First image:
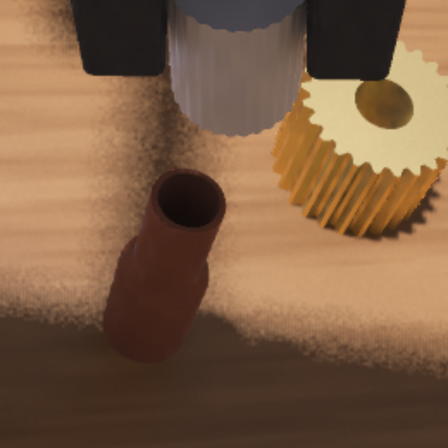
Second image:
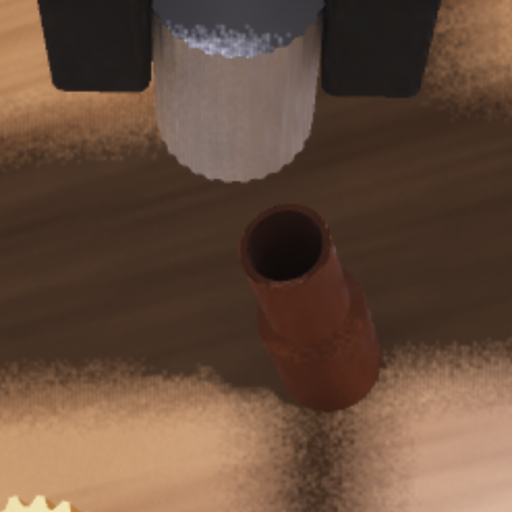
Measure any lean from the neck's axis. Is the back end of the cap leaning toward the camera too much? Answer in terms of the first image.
Yes
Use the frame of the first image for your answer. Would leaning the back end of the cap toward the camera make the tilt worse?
Yes
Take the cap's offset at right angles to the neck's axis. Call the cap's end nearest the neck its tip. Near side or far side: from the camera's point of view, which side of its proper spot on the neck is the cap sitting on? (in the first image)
Near side
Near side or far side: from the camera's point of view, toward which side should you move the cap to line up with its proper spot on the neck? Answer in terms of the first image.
Far side
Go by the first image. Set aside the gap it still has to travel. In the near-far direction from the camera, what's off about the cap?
It's too near the camera.
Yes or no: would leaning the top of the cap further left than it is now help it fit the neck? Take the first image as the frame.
no
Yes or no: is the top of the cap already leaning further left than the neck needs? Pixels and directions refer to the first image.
yes
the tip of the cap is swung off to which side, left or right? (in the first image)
right
